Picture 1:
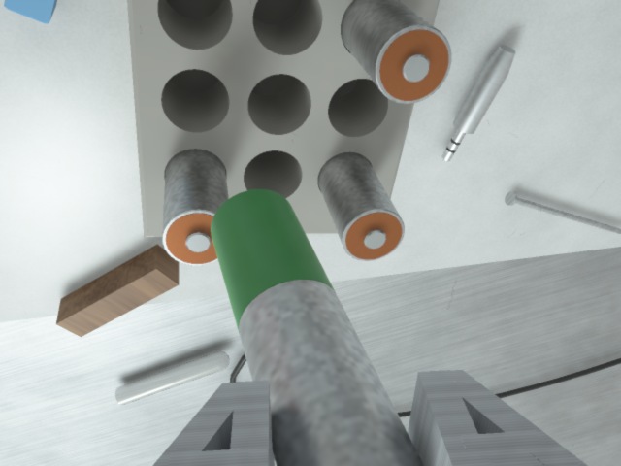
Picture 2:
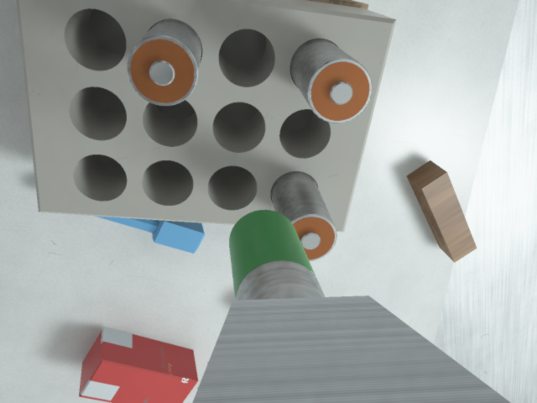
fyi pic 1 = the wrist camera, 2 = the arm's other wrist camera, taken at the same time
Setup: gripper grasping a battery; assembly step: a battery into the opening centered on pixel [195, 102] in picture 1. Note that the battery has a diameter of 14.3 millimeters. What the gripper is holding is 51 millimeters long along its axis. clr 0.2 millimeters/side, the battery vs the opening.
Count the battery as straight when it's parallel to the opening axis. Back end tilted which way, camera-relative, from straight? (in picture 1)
Away from the camera.
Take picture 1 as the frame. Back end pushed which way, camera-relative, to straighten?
Toward the camera.
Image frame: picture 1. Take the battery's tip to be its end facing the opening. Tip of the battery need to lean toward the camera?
No
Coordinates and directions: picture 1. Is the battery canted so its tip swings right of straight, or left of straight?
Left
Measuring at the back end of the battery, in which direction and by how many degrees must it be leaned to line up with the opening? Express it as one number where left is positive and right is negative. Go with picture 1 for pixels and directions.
+7°
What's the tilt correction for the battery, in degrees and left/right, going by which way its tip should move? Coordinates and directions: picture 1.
7° right
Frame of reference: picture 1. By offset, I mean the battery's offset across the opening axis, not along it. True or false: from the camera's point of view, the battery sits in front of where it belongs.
False
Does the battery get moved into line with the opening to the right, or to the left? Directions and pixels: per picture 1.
left
